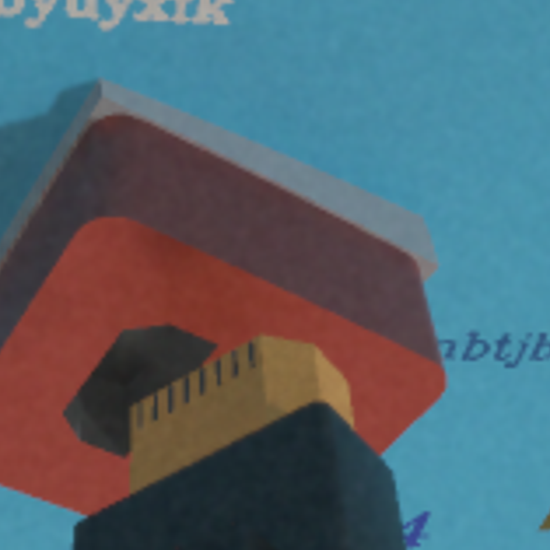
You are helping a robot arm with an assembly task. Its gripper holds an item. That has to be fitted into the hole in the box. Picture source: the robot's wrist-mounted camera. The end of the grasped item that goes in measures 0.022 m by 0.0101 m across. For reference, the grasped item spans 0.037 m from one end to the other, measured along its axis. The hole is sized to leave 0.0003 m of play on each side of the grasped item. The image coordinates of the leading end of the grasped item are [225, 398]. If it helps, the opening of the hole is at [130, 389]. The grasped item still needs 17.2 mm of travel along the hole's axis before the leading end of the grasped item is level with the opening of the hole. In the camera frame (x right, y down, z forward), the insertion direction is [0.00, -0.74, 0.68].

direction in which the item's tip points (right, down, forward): [0.00, -0.74, 0.68]
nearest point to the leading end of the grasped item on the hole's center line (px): [127, 501]
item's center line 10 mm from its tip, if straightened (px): [229, 475]

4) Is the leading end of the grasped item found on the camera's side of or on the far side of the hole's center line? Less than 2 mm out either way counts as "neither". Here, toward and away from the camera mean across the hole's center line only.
camera's side
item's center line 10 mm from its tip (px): [229, 475]

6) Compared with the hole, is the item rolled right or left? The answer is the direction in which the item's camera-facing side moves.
right

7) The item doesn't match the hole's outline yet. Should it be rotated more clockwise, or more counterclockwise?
It should be rotated more counterclockwise.
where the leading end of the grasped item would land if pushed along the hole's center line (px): [219, 286]
